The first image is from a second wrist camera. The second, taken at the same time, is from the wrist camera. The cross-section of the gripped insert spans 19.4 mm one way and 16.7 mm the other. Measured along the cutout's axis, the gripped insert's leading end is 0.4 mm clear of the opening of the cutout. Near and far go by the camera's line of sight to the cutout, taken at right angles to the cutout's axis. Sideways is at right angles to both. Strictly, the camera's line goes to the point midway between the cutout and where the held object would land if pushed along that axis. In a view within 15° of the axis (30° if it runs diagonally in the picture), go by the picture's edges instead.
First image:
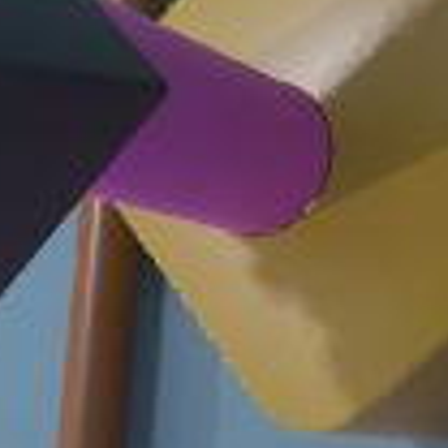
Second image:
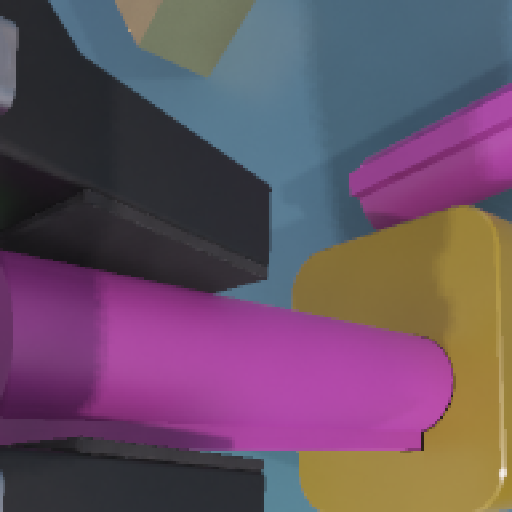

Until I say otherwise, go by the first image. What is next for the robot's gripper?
It's lined up and straight, so push it straight in.
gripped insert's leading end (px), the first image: (256,157)
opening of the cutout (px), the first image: (258,158)
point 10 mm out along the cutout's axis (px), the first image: (208,137)
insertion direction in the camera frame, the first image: [0.66, 0.16, 0.73]
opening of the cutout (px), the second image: (409,385)
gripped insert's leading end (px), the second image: (408,385)
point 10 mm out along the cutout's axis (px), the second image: (375,383)
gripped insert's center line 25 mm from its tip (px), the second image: (315,374)
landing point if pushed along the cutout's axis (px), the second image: (409,385)
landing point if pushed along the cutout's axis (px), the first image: (258,158)
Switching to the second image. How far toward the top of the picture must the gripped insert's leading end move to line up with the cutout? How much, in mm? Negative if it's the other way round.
0
